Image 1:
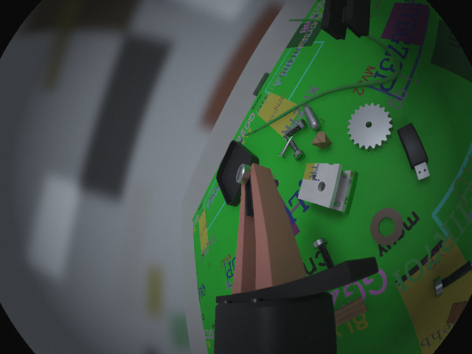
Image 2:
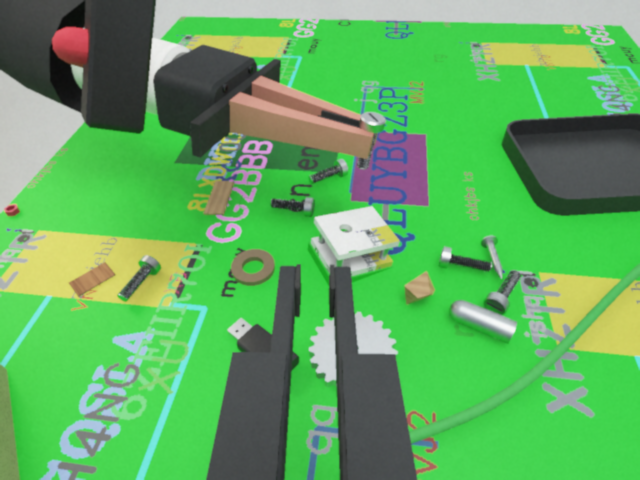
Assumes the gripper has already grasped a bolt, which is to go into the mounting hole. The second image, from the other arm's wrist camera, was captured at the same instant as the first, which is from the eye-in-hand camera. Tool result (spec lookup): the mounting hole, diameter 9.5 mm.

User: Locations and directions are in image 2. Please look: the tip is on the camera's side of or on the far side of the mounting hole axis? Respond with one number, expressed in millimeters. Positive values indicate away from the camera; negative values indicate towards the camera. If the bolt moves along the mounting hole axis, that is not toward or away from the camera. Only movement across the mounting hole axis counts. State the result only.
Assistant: 13.7
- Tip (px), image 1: x=276, y=184
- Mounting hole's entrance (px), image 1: x=321, y=186
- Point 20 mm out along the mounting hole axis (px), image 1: x=306, y=180
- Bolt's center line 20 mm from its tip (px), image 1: x=255, y=177
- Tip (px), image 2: x=362, y=166
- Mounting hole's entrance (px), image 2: x=345, y=228
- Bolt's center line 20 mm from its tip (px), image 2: x=368, y=138
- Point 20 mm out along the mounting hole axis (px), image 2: x=350, y=205
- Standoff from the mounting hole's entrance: 42.3 mm
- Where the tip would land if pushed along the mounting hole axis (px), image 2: x=351, y=216
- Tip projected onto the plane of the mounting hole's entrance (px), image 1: x=312, y=195
